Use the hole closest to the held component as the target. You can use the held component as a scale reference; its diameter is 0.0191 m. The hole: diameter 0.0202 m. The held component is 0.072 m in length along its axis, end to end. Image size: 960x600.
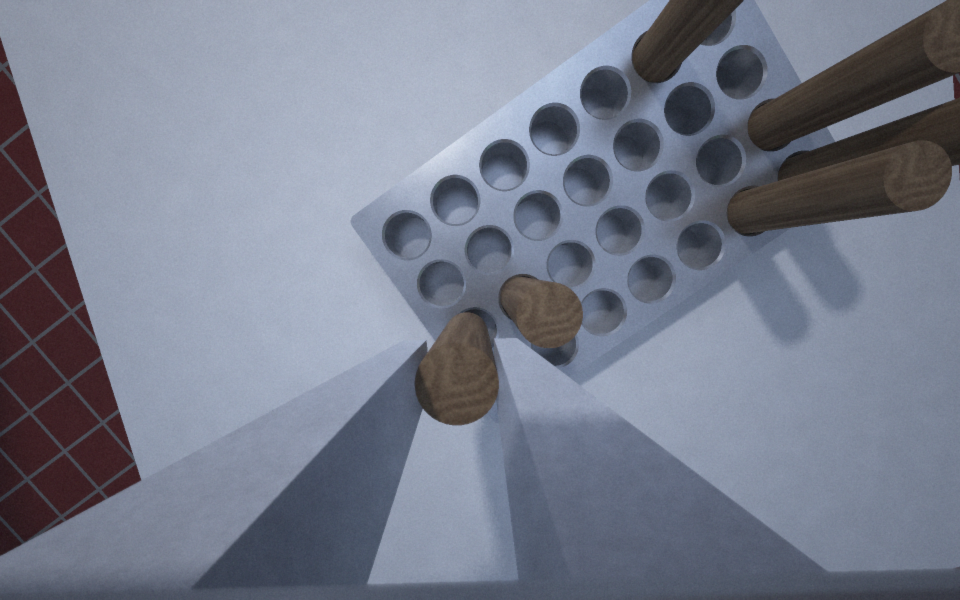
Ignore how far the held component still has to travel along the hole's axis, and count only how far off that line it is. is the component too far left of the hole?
yes

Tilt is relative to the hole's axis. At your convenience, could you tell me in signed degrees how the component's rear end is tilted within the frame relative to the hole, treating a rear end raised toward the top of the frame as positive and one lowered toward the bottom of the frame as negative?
+2°
